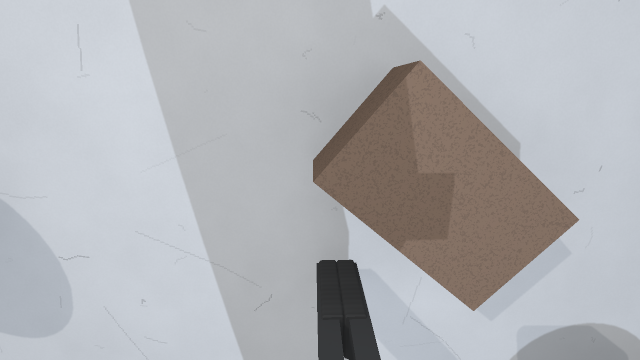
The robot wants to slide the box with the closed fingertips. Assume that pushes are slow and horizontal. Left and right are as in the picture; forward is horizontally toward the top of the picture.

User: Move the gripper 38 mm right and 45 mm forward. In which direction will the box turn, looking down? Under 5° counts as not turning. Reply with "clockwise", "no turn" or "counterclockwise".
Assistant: no turn

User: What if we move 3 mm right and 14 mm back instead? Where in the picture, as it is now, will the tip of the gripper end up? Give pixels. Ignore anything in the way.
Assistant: (343, 303)
